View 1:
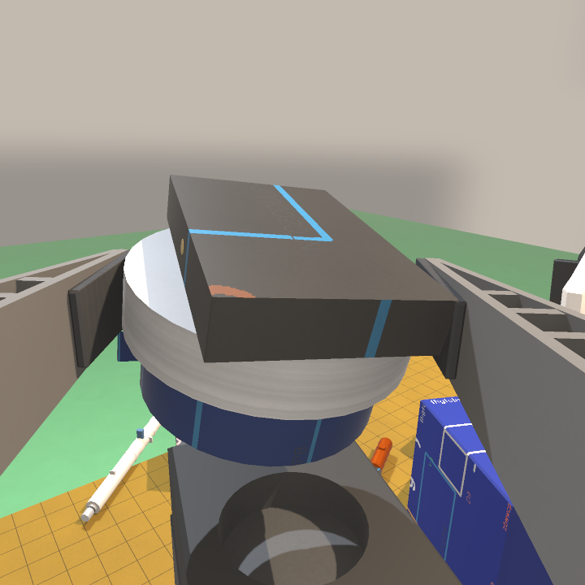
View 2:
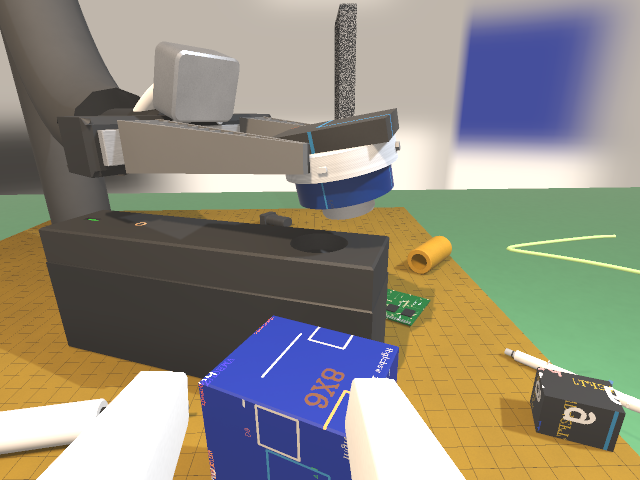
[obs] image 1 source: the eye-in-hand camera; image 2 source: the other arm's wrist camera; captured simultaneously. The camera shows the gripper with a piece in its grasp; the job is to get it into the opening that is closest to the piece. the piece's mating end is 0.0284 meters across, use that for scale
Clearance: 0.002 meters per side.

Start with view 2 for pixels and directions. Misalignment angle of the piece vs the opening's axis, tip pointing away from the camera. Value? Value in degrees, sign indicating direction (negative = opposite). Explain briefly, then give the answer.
If it were straight, the piece would be seen about 75° from end-on
It's seen about 72° from end-on
Its upper end leans 75 - 72 = 3° towards the camera, so its tip points away from the camera
Final answer: 3

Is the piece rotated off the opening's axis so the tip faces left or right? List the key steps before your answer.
Tip at [349, 210]
30 mm back along its center line: [338, 155]
If it were straight, that would be at [350, 153]
The difference has a component of 11.4 px left
At about 1.96 px/mm, that's 11.4 / 1.96 = 5.8 mm
Its upper end leans asin(5.8 / 30) = 11° that way, so its tip points right
Final answer: right

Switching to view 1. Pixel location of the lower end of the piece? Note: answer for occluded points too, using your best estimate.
[252, 414]

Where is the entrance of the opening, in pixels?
[293, 522]

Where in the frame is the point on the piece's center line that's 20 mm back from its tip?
[266, 340]

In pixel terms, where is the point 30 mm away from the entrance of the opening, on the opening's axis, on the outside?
[297, 400]

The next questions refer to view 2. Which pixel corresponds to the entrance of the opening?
[319, 242]

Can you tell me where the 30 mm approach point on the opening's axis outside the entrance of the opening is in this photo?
[318, 189]

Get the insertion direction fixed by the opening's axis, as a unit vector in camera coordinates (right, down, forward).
[0.01, 0.94, 0.33]

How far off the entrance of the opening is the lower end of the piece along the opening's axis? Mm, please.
18.3 mm

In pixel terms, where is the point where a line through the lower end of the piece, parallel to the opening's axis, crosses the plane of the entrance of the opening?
[348, 242]

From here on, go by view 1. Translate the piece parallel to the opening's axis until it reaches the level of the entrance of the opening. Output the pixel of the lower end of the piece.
[252, 479]
